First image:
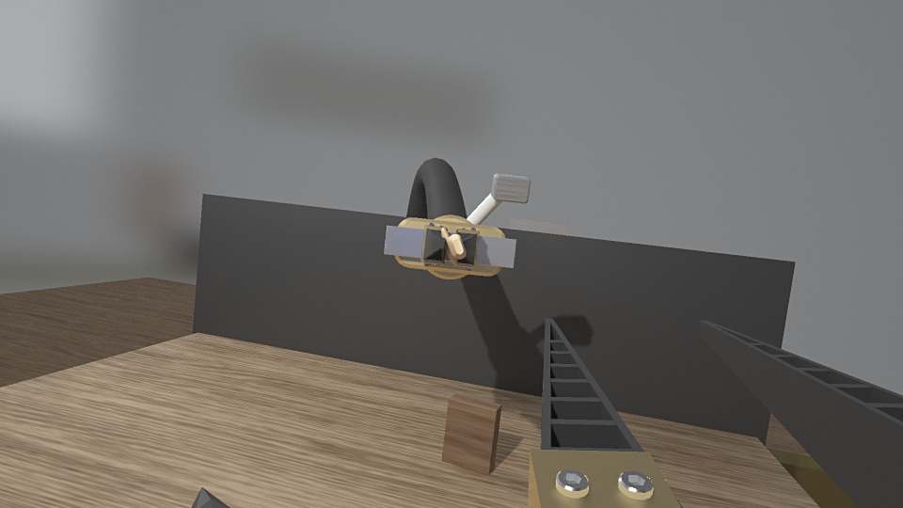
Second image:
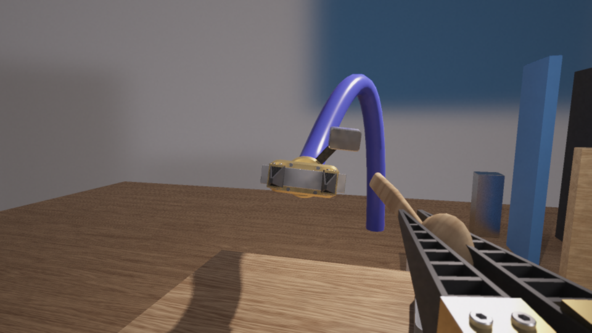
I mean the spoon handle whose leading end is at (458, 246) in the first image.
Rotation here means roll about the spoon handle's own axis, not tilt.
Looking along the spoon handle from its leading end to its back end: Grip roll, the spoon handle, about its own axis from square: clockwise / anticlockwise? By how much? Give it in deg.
anticlockwise, 26°
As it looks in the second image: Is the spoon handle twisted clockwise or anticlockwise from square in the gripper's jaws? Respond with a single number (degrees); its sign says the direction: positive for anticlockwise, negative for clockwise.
-26
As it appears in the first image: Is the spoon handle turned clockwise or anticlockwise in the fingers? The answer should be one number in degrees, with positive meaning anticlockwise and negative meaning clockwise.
26
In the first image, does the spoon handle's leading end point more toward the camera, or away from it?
toward
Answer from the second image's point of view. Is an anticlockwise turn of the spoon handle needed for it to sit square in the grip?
yes
